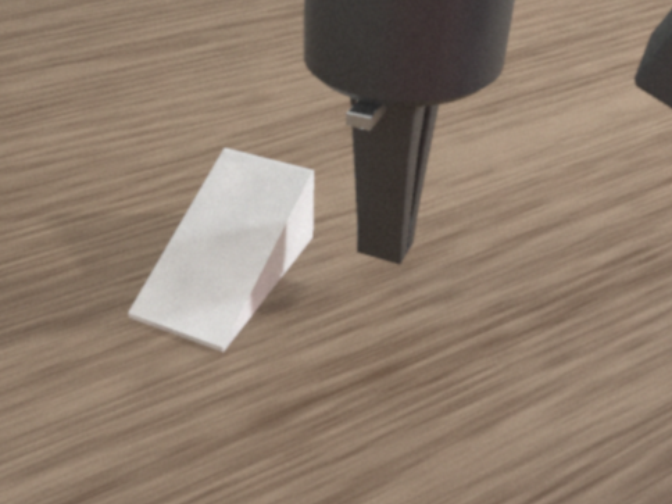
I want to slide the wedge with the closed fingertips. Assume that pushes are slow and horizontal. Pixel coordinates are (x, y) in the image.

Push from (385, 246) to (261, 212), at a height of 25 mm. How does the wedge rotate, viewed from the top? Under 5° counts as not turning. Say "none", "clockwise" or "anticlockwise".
anticlockwise
